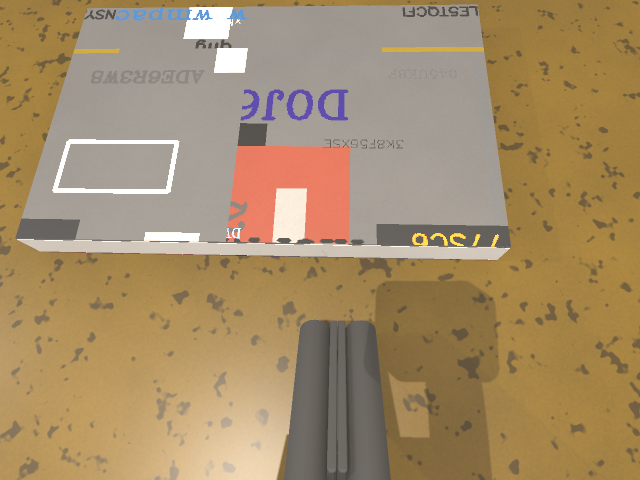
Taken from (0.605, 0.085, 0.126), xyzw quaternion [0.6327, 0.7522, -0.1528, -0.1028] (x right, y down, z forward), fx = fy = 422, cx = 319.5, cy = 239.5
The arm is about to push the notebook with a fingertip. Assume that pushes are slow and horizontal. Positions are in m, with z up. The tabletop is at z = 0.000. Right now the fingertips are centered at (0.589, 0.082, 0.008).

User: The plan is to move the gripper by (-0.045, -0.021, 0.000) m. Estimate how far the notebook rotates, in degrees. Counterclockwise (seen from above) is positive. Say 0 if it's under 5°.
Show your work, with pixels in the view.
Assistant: The push goes from (337, 341) to (294, 187).
In the view, it goes mostly up.
The center of mass is at (271, 121).
The push's line passes through the center of mass.
Pushing up, through the center of mass, slides it with almost no turn.
Answer: 0

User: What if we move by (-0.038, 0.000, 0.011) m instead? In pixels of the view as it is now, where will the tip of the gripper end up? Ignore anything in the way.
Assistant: (359, 200)

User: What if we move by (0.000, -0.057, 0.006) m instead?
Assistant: (131, 301)
